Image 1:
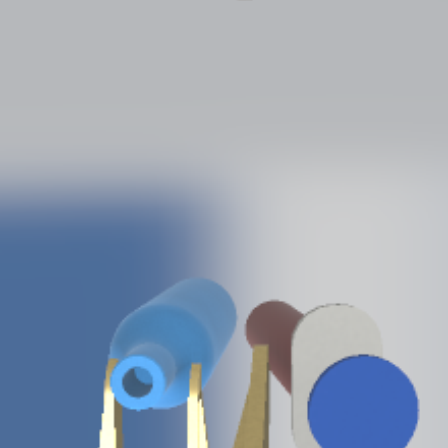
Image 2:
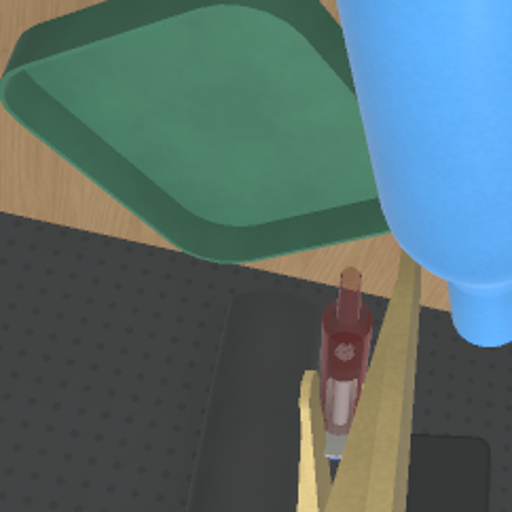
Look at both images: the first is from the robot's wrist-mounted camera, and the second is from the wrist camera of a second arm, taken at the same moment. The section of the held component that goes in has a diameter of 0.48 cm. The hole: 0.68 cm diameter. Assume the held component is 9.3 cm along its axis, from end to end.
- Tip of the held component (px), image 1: (259, 316)
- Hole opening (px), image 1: (137, 382)
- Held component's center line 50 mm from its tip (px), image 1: (301, 354)
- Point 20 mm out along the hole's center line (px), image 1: (122, 399)
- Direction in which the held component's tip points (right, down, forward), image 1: [-0.15, -0.05, 0.99]
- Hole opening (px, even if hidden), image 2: (489, 312)
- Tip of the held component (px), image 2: (351, 275)
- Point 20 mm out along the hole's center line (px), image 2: (492, 360)
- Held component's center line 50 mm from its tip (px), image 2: (343, 374)
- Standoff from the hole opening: 23 mm
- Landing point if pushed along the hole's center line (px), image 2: (333, 215)
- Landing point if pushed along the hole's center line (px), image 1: (264, 304)
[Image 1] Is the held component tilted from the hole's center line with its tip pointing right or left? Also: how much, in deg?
Left, 9.6 degrees
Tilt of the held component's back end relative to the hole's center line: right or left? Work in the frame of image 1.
Right
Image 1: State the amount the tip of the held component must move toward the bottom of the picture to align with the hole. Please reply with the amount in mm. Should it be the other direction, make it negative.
17
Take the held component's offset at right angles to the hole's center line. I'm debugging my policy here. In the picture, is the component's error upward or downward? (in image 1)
Upward
